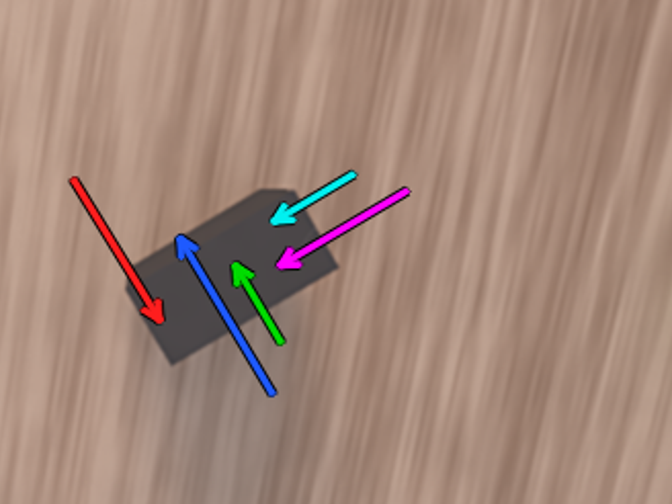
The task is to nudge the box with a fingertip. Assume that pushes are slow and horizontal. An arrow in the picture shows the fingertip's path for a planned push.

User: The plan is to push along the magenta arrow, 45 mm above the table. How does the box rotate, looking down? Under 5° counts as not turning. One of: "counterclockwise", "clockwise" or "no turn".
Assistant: clockwise
